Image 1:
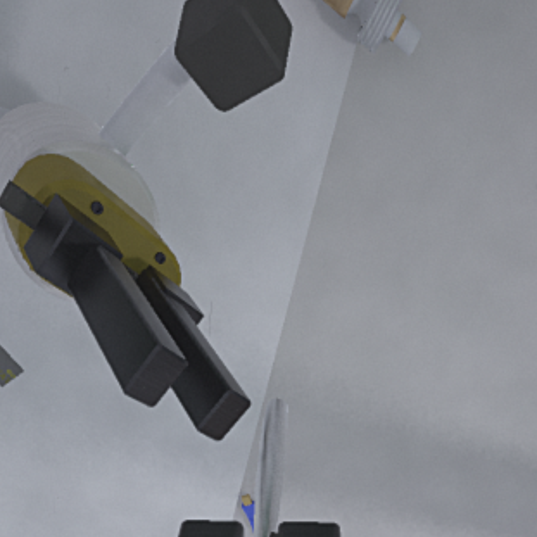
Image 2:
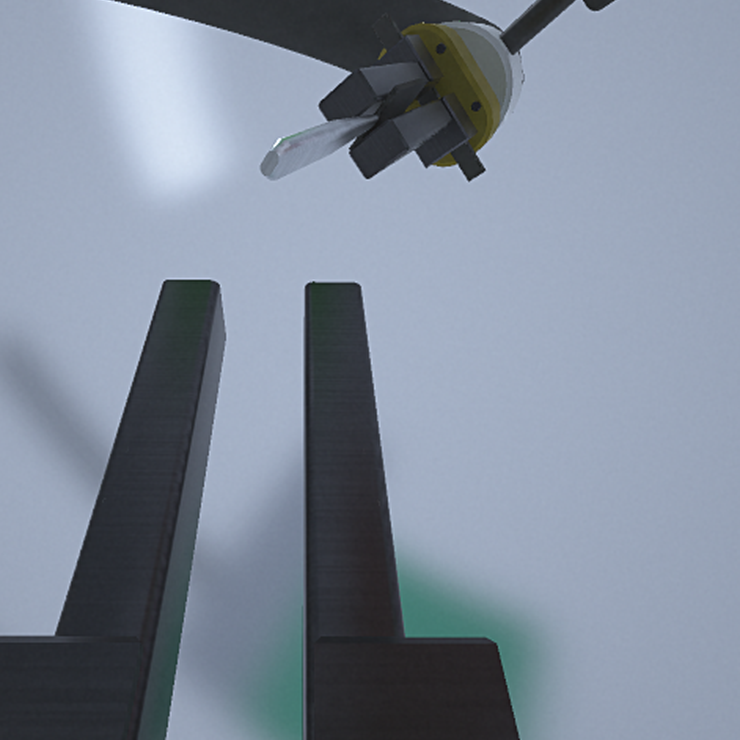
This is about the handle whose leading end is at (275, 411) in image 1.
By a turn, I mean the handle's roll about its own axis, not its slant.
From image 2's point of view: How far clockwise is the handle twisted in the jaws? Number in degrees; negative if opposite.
-14
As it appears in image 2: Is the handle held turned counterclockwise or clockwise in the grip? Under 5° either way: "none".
Counterclockwise
